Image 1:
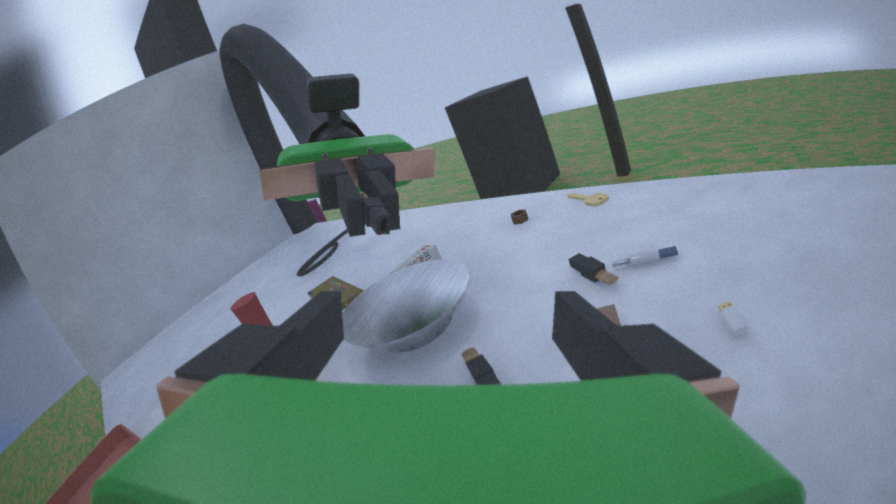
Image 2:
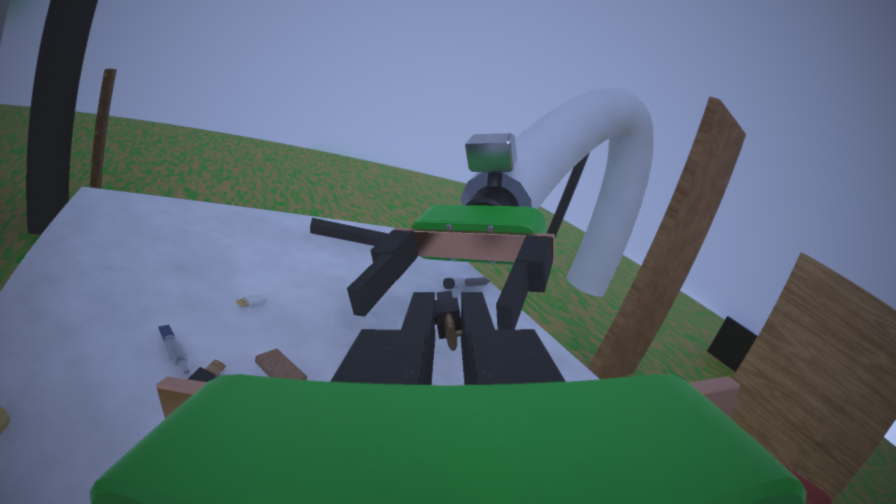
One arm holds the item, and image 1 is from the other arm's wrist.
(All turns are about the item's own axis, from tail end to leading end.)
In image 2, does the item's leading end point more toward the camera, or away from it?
Away
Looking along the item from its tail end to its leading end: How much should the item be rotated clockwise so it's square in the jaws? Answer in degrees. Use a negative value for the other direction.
7
